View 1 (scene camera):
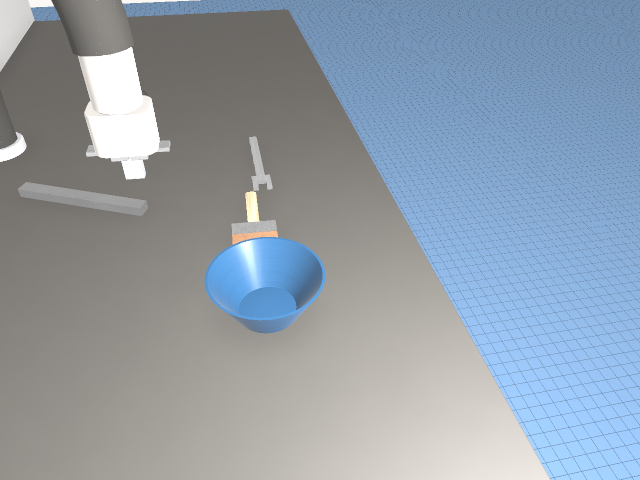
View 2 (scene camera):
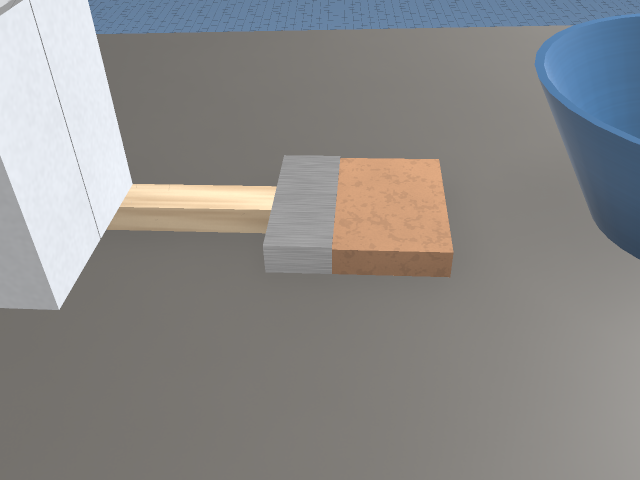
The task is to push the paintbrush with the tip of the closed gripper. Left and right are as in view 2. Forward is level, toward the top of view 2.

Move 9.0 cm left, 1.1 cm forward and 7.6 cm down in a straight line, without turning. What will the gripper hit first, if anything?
Nothing
